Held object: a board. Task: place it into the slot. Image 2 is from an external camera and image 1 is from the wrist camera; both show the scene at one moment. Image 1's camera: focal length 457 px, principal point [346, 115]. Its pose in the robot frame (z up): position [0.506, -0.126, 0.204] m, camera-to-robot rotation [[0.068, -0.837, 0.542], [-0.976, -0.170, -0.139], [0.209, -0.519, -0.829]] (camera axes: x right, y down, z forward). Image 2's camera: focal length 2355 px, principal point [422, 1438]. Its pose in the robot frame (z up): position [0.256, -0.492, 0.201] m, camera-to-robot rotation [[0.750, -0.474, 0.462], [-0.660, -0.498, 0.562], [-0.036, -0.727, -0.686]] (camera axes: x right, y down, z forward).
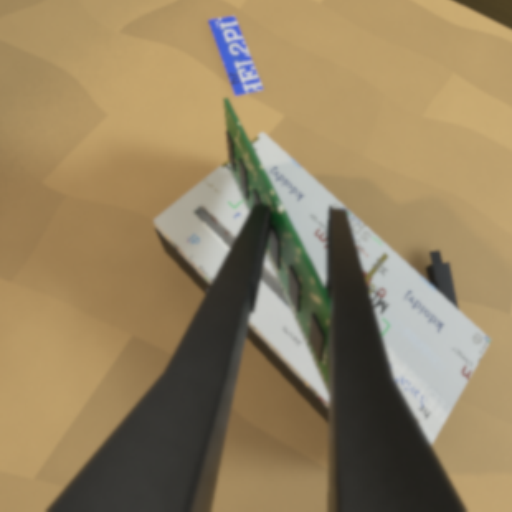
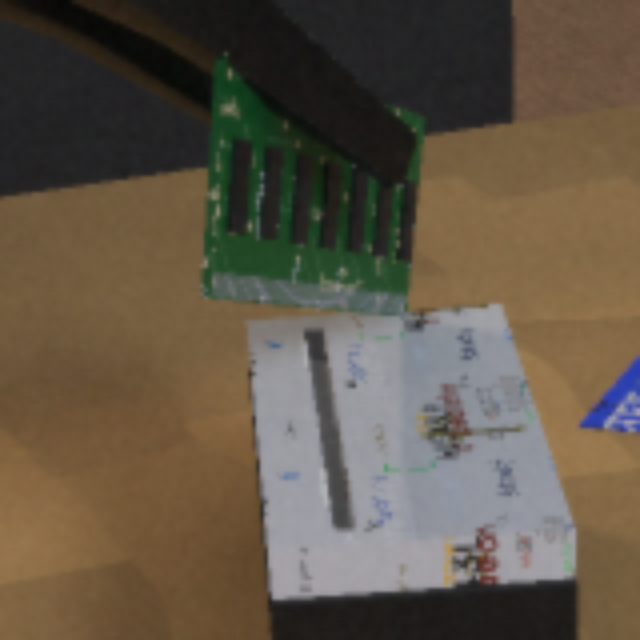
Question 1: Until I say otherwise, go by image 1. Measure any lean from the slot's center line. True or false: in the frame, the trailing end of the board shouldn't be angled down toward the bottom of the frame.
False
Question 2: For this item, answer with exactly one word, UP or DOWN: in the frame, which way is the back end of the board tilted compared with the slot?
UP
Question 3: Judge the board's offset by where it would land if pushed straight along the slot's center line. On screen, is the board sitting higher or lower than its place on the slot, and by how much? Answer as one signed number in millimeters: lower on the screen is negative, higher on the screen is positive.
+5.6 mm
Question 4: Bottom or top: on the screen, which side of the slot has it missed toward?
top
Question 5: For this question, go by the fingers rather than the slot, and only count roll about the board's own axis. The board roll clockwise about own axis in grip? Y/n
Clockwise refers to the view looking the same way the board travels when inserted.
No
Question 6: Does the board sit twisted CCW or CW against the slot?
It sits twisted 25° CW.
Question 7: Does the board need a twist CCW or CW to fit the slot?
It needs a 25° twist CCW.
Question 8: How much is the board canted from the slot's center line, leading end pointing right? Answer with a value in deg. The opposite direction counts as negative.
6
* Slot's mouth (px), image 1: [299, 309]
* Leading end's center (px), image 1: [280, 280]
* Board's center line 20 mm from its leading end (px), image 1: [280, 241]
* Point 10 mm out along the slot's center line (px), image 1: [303, 304]
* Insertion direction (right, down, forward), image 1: [-0.21, 0.52, 0.83]
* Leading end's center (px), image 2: [313, 308]
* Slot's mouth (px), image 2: [327, 420]
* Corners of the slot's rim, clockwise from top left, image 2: [305, 330], [323, 328], [354, 526], [333, 528]
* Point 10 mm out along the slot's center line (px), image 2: [324, 364]
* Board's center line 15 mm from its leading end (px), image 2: [321, 216]
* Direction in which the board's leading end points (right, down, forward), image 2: [-0.11, 0.89, 0.43]
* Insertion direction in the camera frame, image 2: [0.04, 0.73, 0.69]
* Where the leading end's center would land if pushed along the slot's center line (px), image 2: [319, 401]
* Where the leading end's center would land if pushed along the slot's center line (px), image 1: [276, 291]
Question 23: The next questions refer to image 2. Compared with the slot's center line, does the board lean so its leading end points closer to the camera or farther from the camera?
Closer
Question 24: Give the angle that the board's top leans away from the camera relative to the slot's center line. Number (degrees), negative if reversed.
17
